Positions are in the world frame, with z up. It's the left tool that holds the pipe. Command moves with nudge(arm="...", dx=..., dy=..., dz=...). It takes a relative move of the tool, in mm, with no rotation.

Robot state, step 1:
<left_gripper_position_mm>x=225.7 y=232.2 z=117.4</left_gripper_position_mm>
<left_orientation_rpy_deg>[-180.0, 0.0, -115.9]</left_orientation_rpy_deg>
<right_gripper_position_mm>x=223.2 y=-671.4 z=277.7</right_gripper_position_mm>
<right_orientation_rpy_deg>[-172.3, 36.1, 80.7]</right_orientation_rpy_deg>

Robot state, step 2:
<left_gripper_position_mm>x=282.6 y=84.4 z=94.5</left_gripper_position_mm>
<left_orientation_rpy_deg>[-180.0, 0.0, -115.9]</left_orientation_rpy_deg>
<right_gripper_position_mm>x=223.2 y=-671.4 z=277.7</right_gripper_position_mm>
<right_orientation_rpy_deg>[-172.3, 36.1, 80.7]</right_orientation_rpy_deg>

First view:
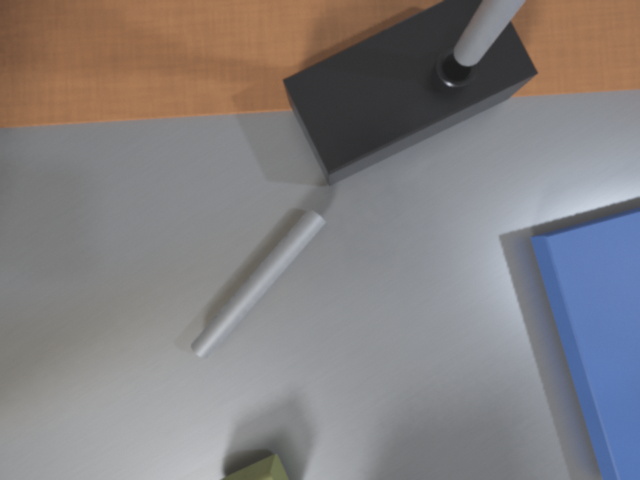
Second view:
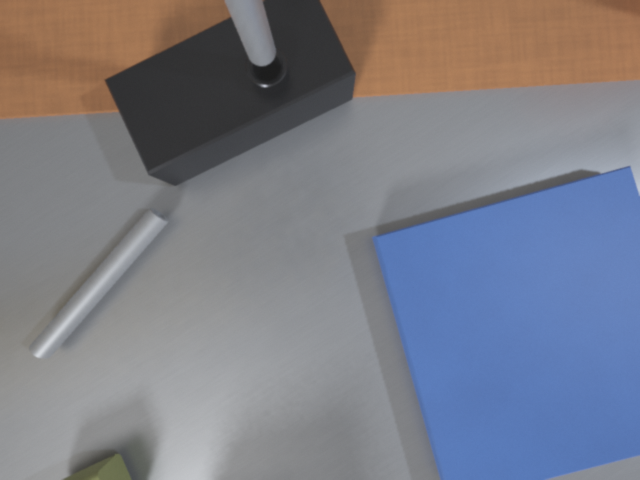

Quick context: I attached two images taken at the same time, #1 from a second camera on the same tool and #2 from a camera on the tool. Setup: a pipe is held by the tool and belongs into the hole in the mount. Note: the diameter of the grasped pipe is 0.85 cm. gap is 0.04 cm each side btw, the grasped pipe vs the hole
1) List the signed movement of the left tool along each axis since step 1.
x=56.9 y=-147.8 z=-22.9

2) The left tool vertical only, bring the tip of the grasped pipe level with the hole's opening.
nudge(arm="left", dx=0.0, dy=0.0, dz=-8.1)
